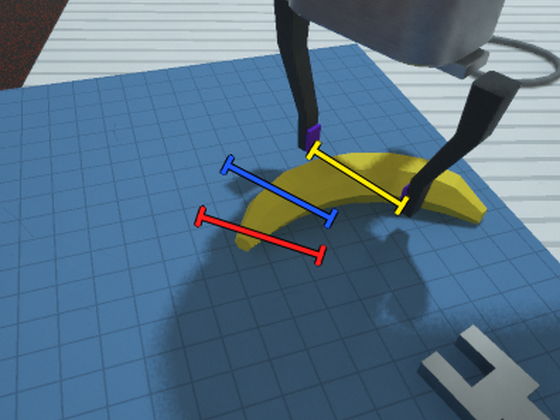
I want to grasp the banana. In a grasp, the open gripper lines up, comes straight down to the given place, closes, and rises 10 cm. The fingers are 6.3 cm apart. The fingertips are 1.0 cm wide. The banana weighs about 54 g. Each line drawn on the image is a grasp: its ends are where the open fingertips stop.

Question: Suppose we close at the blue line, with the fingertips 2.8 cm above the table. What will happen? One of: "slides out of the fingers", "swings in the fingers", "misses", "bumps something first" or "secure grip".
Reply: misses
